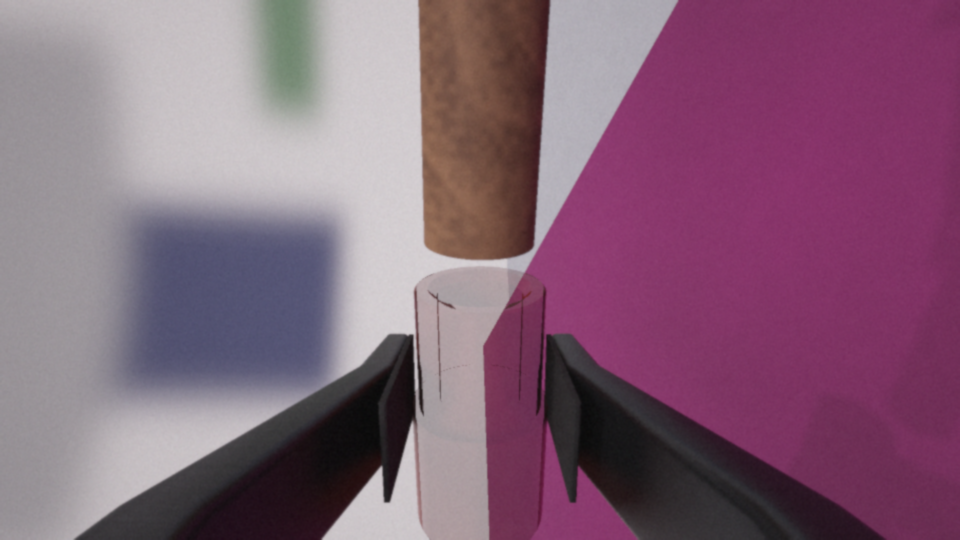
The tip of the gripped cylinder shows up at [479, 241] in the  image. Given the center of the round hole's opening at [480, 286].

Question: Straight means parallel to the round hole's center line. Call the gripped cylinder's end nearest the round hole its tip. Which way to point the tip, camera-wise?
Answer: Toward the camera.

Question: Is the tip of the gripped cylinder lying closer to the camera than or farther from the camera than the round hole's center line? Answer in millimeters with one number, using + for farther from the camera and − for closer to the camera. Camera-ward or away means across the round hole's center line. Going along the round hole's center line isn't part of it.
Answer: -16.5

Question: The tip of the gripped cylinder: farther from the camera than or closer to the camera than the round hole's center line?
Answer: closer

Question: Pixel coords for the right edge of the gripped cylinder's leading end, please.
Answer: [534, 242]

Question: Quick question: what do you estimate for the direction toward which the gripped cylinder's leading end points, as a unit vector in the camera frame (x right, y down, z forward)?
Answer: [-0.02, 0.93, 0.36]

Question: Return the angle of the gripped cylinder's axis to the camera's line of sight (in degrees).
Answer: 72

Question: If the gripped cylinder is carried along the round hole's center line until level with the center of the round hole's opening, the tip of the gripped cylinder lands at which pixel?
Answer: [479, 323]

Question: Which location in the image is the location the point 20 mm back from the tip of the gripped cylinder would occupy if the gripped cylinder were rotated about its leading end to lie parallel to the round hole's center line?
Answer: [479, 102]
